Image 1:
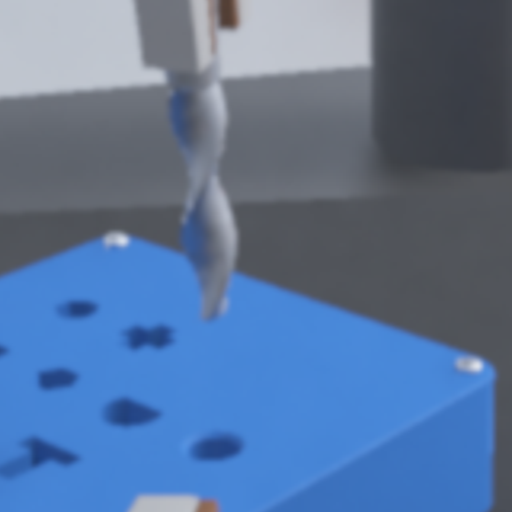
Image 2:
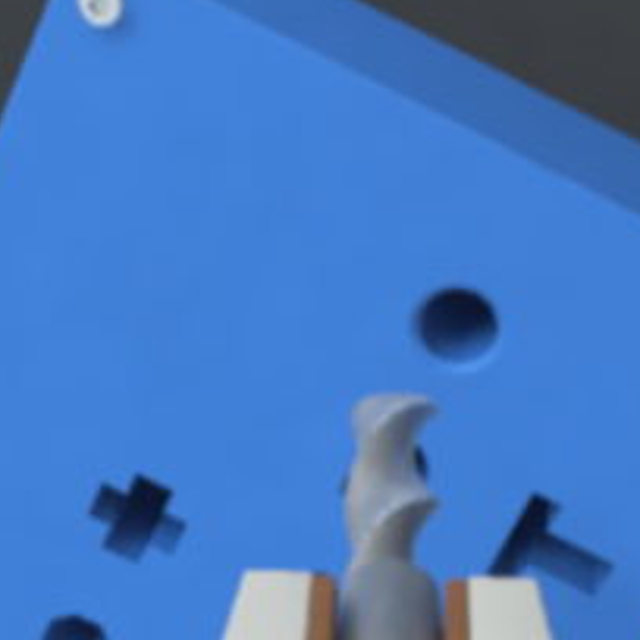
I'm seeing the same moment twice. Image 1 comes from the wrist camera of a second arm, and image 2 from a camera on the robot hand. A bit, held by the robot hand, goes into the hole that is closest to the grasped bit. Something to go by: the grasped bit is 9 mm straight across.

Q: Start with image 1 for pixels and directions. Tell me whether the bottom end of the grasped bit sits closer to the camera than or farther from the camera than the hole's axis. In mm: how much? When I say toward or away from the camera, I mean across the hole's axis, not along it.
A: farther, 4 mm
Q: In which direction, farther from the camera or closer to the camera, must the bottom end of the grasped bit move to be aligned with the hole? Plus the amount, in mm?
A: closer, 4 mm
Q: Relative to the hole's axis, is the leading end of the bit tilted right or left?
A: right
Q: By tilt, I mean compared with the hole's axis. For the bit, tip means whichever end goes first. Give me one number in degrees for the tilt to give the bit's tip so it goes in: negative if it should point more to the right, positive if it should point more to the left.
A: +2°
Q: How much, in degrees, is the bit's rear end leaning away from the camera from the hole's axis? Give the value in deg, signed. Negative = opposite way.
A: -6
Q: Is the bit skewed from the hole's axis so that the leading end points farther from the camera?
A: yes
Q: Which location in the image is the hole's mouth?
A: [213, 445]
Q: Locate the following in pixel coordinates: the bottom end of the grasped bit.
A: [214, 308]
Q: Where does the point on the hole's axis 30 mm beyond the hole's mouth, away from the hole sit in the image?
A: [204, 286]
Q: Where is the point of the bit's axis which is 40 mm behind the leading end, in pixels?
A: [194, 89]
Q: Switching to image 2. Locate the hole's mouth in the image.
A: [457, 329]
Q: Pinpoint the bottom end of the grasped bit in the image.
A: [395, 410]
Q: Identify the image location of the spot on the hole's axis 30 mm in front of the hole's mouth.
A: [430, 435]
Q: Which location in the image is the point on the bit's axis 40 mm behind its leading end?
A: [390, 593]
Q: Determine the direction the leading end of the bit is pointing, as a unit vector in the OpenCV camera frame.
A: [0.04, -0.41, 0.91]
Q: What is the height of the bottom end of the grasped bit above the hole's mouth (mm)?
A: 24 mm
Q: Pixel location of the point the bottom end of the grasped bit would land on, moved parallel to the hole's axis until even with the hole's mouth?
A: [420, 327]
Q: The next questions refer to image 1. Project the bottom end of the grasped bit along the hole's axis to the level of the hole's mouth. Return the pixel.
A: [221, 434]
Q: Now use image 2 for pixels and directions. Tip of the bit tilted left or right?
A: Left
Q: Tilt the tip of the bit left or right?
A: Right
